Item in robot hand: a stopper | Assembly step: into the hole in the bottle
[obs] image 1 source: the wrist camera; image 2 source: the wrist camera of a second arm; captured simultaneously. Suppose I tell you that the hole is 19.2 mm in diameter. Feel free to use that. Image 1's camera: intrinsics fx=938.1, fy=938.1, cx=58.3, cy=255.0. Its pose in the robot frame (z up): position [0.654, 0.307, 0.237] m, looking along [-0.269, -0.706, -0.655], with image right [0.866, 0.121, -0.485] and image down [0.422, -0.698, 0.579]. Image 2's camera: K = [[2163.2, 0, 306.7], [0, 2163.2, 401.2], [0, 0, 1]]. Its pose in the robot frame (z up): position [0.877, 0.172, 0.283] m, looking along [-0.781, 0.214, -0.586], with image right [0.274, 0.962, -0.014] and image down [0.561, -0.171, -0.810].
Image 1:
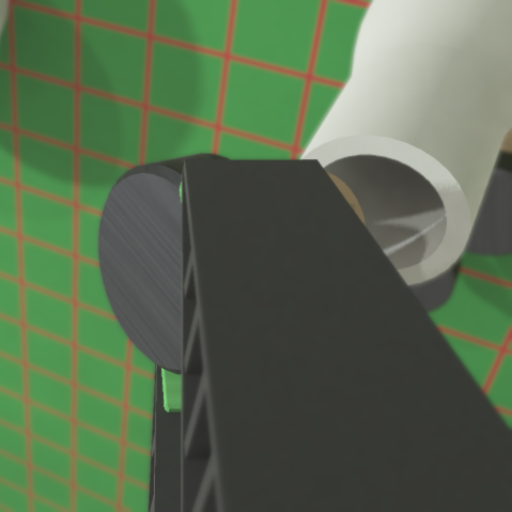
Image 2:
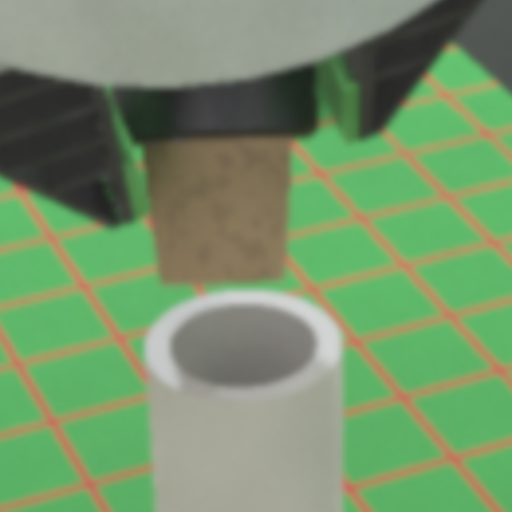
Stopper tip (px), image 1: [319, 227]
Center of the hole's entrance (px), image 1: [373, 214]
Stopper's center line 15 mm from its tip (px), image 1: [238, 249]
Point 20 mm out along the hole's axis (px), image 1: [331, 302]
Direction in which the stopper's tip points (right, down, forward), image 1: [0.84, -0.21, 0.51]
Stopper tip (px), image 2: [222, 282]
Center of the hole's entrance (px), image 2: [243, 344]
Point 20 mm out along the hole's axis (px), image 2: [238, 209]
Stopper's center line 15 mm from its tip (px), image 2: [217, 164]
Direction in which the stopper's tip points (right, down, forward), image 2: [0.04, 1.00, 0.09]
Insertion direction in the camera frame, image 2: [0.01, 0.81, 0.59]
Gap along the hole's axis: 6 mm
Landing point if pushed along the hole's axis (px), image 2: [224, 321]
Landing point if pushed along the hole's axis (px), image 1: [332, 203]
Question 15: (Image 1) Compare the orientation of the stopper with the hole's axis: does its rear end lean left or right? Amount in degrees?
Left, 30 degrees
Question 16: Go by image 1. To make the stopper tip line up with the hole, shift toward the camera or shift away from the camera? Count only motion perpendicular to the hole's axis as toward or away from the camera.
Toward
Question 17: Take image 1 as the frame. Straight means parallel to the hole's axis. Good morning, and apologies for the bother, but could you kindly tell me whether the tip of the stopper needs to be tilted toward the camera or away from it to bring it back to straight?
Toward
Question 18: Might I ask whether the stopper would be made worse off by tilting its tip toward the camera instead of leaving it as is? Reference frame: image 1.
No
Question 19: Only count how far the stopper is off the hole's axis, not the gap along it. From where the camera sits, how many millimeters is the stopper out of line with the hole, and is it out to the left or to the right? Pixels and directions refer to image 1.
6 mm, to the left
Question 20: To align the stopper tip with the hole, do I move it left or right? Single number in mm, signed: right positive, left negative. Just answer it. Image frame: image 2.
2
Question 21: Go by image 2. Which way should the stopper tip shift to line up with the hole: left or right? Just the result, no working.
Right
